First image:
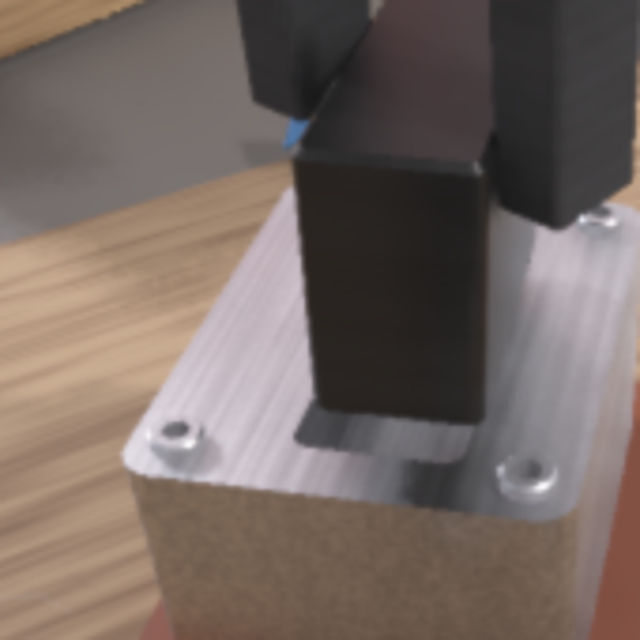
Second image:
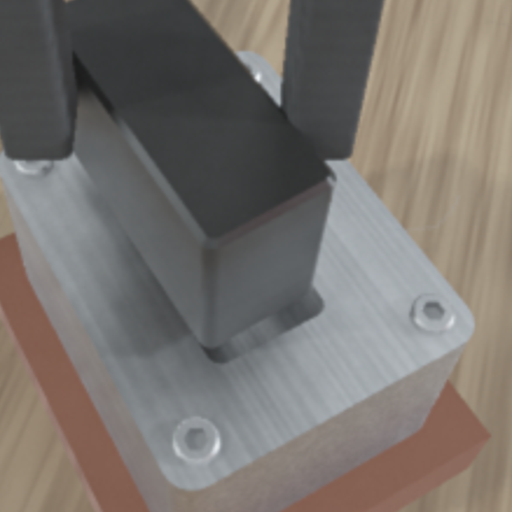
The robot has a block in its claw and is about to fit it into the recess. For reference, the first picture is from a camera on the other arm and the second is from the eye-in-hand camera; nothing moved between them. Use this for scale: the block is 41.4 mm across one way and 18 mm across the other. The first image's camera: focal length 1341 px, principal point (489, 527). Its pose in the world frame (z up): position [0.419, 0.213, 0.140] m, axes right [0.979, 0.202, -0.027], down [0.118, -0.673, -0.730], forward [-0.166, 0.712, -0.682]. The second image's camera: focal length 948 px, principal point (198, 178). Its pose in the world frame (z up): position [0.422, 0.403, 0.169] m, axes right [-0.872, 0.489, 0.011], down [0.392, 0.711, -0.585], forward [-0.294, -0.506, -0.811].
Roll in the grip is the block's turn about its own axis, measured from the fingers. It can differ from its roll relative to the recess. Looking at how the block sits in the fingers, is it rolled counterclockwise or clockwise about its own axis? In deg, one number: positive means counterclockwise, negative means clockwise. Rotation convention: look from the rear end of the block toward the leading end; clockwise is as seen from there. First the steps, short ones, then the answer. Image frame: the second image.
Across its leading end, its midline runs from (134, 237) to (230, 186)
Square in the fingers, that would run from (127, 211) to (239, 211)
So it's rolled about 32° counterclockwise
Final answer: +32
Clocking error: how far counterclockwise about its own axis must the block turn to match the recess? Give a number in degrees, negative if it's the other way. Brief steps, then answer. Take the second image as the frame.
Across its leading end, its midline runs from (134, 237) to (230, 186)
Matched to the recess, that would run from (133, 235) to (232, 188)
So it's rolled about 2° counterclockwise
Final answer: -2
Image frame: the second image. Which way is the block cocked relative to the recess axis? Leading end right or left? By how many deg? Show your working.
Leading end at (183, 211)
20 mm back along its center line: (181, 131)
If it were straight, that would be at (183, 125)
The difference has a component of 1.5 px left
At about 7.8 px/mm, that's 1.5 / 7.8 = 0.2 mm
Its rear end leans asin(0.2 / 20) = 1° that way, so its leading end points right
Final answer: right, 1 degree
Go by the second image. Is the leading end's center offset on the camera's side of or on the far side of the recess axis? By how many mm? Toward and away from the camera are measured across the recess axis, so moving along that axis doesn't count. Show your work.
The second image: leading end at (183, 211), recess at (199, 227)
The first image: leading end at (435, 315), recess at (421, 340)
Let g be the gap along the axis, d the offset away from the second image's camera, and s the offset to the right in the second image
s ≈ -2.3 mm
In the second image it looks 2.2 mm out along the axis: 0.54 g + 0.84 d + 0.01 s = 2.2
In the first image it looks 2.7 mm out along the axis: 0.82 g - 0.4 d + 0.41 s = 2.7
Solving: g = 4.4 mm, d = -0.2 mm
Final answer: camera's side, 0.2 mm
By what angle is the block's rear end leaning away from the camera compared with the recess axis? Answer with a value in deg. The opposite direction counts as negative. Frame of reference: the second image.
-3
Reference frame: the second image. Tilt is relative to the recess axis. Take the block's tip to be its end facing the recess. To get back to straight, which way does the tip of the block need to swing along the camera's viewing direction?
Toward the camera
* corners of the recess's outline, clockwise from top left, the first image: (389, 239), (533, 251), (461, 465), (288, 445)
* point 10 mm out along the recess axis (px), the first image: (416, 265)
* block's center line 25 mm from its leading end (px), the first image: (431, 103)
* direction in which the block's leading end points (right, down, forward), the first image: [-0.01, 0.75, 0.66]
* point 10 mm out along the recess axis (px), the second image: (200, 188)
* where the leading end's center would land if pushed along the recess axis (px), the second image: (183, 227)
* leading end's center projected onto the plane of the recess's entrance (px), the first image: (437, 347)
